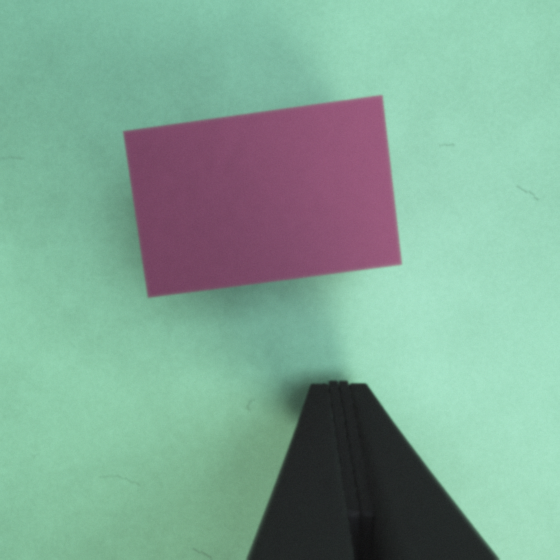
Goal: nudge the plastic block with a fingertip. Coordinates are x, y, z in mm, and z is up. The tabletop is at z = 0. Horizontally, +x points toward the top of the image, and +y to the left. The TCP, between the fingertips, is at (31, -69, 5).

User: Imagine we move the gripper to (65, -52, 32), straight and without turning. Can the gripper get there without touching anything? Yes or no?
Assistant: No
